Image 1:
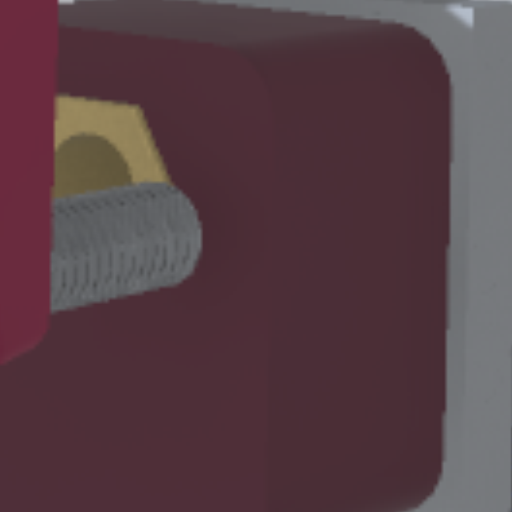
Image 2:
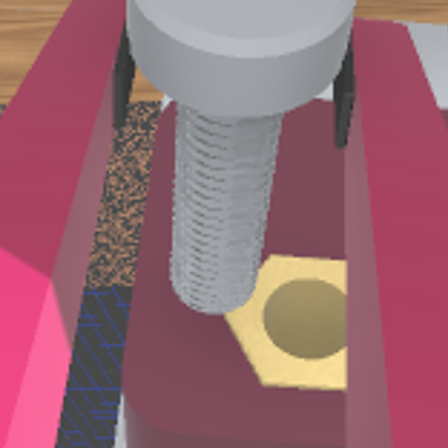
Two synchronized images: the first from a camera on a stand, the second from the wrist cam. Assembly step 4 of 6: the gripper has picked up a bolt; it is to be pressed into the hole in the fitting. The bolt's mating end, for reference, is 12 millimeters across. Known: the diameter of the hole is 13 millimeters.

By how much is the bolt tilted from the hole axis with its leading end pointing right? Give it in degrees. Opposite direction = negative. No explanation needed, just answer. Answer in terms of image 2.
0

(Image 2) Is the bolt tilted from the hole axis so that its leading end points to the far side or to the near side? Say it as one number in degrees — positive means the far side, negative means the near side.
-1

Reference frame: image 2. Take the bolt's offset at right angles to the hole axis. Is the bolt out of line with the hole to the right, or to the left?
left

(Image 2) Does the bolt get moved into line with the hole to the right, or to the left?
right

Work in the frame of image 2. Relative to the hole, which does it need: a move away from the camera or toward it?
toward

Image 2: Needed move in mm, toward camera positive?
1.6 mm
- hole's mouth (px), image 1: (89, 189)
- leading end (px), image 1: (162, 232)
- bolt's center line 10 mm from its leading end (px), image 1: (106, 244)
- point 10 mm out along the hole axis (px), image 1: (34, 198)
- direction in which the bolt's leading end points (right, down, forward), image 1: [0.68, -0.01, 0.74]
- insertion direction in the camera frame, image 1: [0.67, 0.00, 0.74]
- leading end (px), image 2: (214, 278)
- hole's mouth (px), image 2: (309, 318)
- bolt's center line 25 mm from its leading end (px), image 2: (224, 167)
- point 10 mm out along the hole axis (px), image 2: (318, 281)
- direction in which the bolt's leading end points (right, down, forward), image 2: [-0.06, 0.74, 0.67]
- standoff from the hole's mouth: 3.8 mm
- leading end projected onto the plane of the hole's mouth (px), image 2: (212, 292)
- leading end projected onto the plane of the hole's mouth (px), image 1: (183, 228)
